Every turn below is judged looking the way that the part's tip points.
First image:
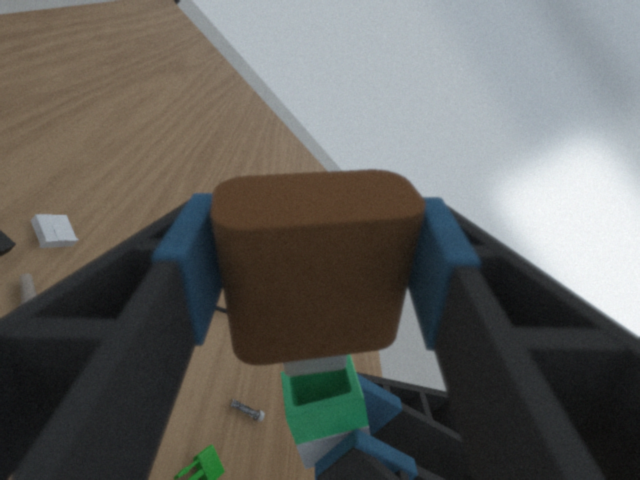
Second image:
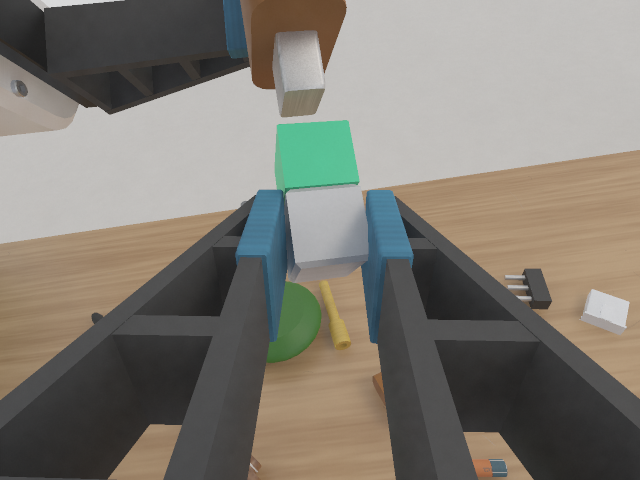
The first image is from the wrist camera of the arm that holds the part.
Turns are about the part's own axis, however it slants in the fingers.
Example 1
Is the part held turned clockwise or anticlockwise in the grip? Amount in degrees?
Anticlockwise, 11°
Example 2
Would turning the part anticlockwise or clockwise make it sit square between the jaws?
Clockwise
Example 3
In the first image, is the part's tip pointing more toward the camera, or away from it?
Away
